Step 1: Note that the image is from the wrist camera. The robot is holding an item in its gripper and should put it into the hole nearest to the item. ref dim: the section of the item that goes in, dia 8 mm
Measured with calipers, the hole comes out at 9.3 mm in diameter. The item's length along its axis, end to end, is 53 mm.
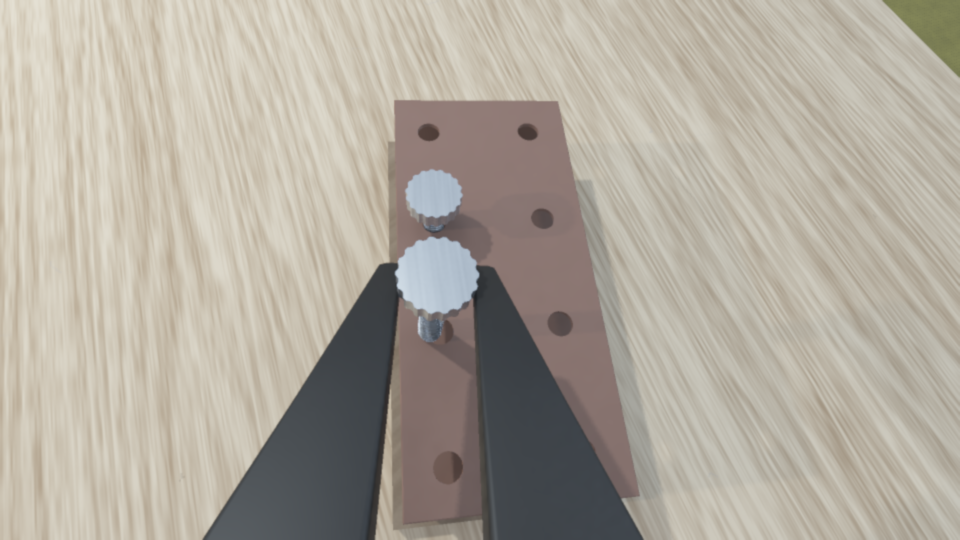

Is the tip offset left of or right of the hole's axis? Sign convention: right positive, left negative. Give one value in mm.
-3.5
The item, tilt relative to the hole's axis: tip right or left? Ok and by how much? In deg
Left, 2°
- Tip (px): (430, 331)
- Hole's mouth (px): (440, 331)
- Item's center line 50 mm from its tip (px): (437, 278)
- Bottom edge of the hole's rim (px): (439, 344)
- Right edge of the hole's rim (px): (453, 331)
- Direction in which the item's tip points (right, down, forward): [-0.14, 0.38, 0.91]
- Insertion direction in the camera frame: [-0.10, 0.39, 0.92]
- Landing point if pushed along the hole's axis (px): (430, 331)
